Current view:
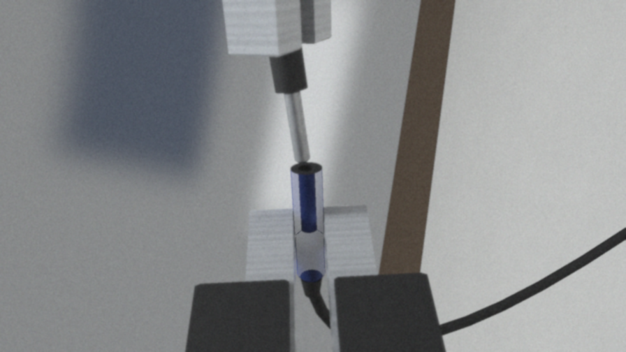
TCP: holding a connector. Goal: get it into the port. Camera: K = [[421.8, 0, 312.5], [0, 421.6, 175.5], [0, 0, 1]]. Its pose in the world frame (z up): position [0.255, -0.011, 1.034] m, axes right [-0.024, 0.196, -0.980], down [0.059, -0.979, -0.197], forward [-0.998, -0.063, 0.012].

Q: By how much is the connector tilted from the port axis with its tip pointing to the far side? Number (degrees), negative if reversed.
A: -2
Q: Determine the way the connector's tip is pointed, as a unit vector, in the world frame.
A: [-0.33, -0.89, -0.31]
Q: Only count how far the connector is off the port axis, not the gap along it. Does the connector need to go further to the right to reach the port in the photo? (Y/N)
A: Y
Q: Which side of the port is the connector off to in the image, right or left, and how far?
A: Left, 0.8 mm
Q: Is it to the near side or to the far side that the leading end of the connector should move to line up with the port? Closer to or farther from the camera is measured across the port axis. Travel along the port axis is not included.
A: Far side
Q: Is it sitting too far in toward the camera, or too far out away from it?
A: Too far in toward the camera
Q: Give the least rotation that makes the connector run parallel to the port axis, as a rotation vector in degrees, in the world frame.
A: [-5, 2, -1]
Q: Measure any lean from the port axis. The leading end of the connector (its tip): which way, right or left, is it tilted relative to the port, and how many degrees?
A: Right, 6°
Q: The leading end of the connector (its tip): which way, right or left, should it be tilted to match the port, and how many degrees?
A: Left, 6°
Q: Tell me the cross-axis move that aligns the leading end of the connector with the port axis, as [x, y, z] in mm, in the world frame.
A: [-1.0, 0.5, -0.6]
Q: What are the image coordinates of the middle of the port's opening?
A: [306, 168]
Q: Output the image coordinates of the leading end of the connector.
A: [302, 161]
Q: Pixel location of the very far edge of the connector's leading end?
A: [302, 159]
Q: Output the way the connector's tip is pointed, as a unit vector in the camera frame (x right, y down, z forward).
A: [0.14, 0.91, 0.38]
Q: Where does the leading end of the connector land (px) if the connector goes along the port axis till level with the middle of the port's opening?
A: [303, 170]
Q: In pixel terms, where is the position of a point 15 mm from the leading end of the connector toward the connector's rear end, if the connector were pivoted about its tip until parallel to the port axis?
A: [299, 102]
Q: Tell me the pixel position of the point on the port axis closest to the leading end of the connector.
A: [305, 159]
